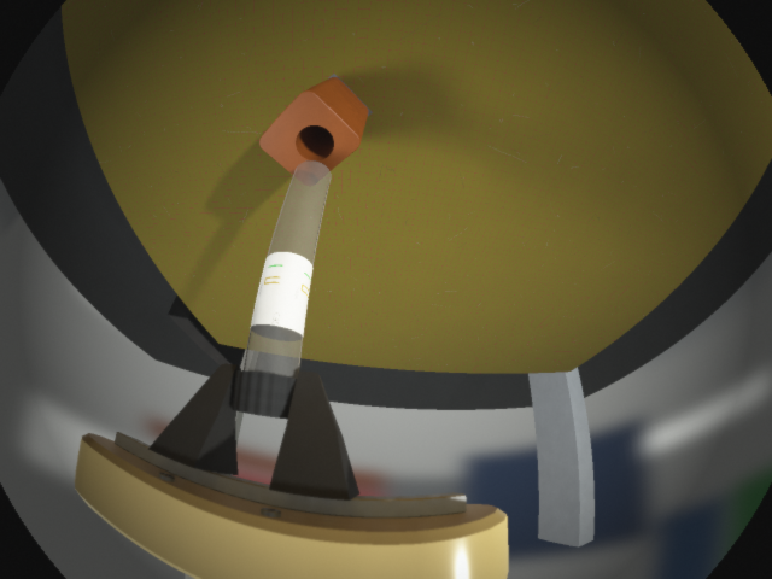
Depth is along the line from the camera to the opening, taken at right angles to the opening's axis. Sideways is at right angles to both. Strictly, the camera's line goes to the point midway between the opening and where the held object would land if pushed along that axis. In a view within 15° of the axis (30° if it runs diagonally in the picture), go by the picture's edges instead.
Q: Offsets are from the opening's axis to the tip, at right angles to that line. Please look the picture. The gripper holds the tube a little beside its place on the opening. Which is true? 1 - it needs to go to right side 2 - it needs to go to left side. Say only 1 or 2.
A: 2

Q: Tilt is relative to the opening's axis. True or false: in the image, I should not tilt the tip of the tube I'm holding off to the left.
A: True

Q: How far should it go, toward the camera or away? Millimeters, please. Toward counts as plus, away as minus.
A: +15.1 mm

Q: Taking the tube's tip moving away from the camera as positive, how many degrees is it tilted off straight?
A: -11°

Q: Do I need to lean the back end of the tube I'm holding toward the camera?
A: Yes.
